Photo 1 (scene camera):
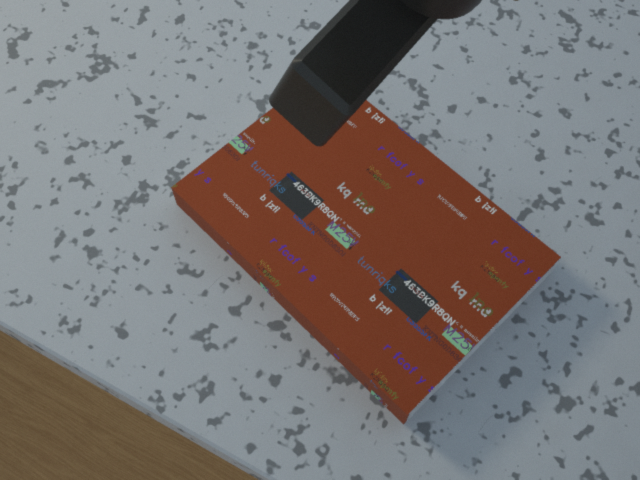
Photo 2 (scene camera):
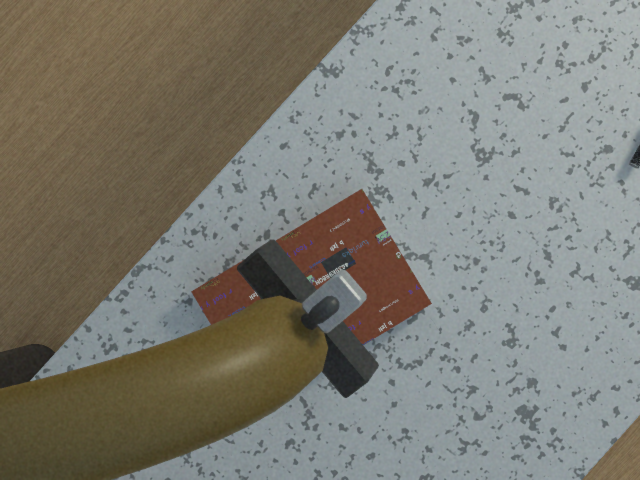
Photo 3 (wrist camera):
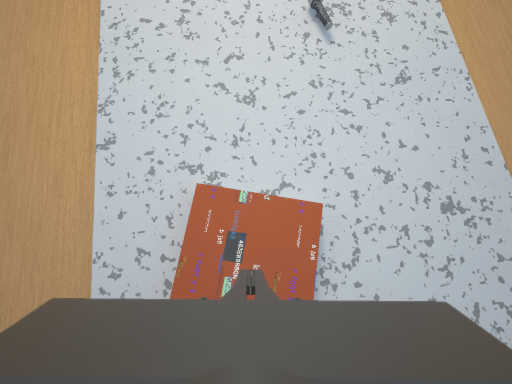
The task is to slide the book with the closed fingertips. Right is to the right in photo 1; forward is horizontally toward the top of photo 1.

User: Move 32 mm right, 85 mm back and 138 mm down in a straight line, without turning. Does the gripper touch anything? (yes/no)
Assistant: yes
